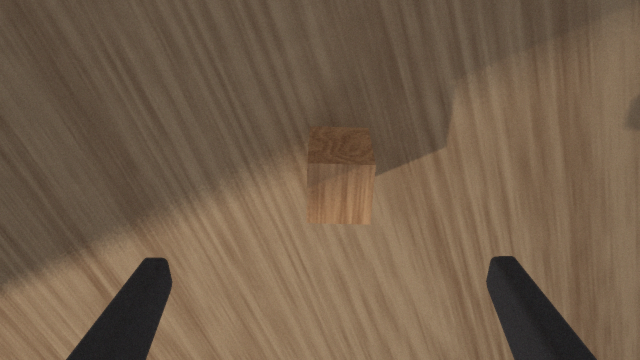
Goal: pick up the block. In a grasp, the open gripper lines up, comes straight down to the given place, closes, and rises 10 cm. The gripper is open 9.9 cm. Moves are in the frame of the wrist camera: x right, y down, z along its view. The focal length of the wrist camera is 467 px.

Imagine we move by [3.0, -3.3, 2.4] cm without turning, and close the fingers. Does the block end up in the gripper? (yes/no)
yes
